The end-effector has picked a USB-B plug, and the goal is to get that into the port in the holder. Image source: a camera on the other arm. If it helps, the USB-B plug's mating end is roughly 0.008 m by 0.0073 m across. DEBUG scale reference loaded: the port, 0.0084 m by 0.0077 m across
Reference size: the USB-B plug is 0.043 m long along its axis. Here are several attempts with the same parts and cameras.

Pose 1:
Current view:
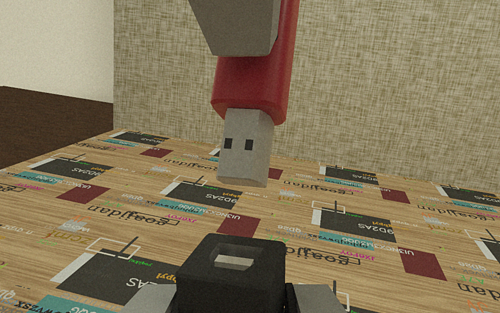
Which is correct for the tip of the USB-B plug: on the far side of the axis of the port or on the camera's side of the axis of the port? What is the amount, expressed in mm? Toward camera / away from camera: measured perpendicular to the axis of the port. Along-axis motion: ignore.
Far side, 3 mm
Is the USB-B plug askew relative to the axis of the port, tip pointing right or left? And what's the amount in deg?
Left, 9°
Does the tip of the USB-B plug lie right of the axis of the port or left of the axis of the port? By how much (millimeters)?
Right, 1 mm

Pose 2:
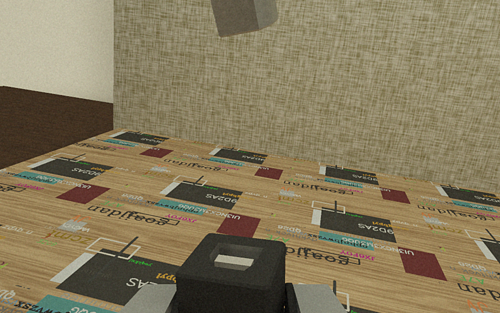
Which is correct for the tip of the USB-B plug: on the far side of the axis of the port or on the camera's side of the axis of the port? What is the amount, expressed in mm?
Camera's side, 1 mm
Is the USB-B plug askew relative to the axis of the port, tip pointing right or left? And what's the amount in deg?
Right, 12°
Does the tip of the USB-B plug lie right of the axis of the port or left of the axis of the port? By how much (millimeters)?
Right, 3 mm

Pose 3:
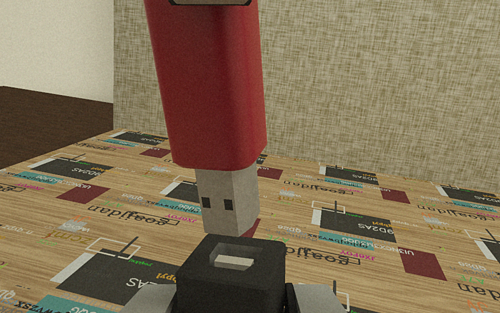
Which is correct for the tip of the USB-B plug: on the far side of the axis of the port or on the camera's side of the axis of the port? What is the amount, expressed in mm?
Camera's side, 2 mm
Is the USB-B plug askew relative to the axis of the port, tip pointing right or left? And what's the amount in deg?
Right, 4°
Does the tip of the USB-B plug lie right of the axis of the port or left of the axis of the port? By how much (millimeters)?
0 mm

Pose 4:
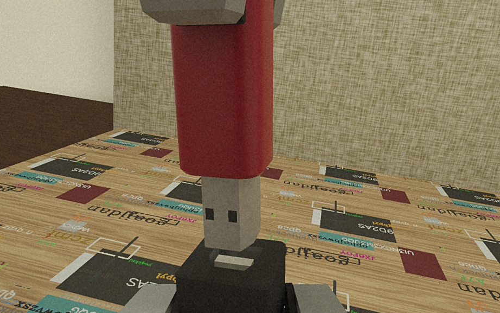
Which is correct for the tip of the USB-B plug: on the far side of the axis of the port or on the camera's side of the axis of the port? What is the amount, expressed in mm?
Camera's side, 4 mm
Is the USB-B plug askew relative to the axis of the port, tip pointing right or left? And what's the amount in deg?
0°
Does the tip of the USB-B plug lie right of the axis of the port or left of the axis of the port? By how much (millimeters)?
Left, 1 mm

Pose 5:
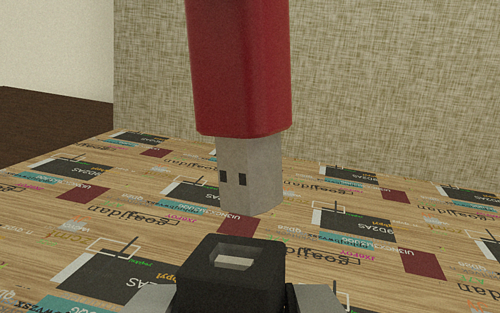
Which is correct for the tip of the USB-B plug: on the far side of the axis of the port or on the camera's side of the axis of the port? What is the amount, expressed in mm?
Camera's side, 3 mm
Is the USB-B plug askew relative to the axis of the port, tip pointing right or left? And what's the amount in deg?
Right, 2°
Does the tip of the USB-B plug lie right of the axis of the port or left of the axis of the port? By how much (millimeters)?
Right, 3 mm

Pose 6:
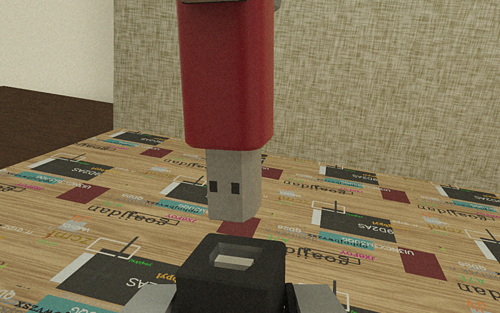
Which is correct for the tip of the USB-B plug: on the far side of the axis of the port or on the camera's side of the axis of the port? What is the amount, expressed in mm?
0 mm
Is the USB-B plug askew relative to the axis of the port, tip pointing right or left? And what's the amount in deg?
0°
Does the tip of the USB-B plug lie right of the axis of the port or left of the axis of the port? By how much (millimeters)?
0 mm

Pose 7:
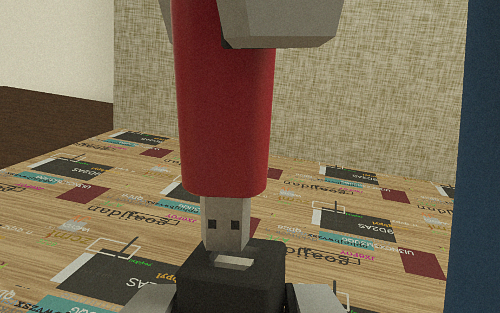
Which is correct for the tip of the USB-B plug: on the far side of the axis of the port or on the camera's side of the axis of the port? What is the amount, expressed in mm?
0 mm
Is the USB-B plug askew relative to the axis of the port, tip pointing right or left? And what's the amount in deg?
Left, 2°
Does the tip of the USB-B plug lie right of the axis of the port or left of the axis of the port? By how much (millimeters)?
Left, 1 mm
